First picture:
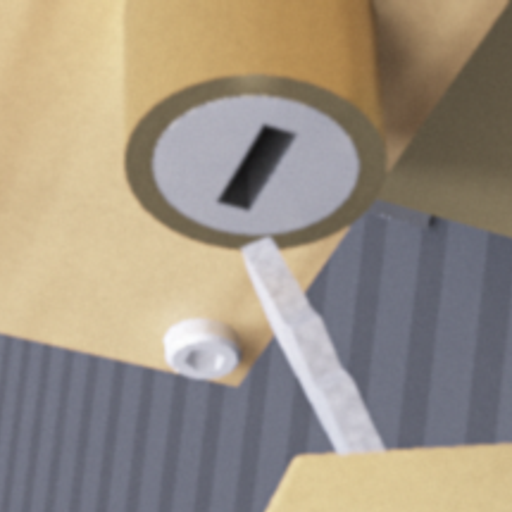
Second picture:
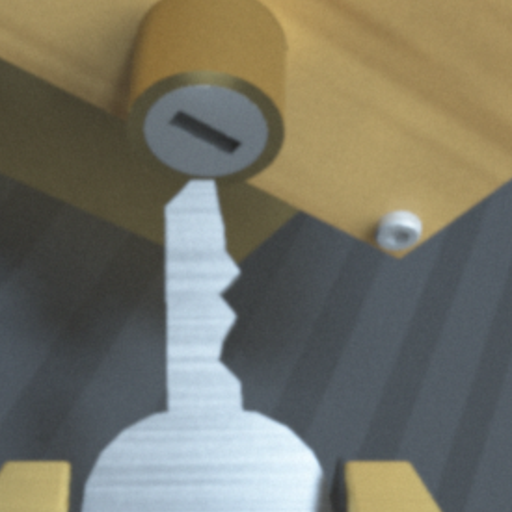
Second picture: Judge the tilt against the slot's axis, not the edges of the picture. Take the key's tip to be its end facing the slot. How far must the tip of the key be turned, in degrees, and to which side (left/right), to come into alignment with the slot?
4 degrees, right
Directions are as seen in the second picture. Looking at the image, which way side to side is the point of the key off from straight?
Left
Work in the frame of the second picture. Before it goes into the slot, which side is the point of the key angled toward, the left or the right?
It's angled toward the left.
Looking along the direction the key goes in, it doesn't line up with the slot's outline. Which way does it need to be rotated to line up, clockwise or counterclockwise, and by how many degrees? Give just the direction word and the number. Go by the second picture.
clockwise 34
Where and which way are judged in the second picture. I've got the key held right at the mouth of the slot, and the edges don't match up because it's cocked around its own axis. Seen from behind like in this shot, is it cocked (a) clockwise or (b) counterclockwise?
b
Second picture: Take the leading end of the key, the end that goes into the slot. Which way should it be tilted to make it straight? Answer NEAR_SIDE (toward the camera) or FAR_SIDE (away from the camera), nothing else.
FAR_SIDE
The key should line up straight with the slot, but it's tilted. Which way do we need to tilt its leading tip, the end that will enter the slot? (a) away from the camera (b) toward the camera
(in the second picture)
a
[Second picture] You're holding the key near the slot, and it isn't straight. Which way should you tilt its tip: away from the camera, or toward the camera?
away
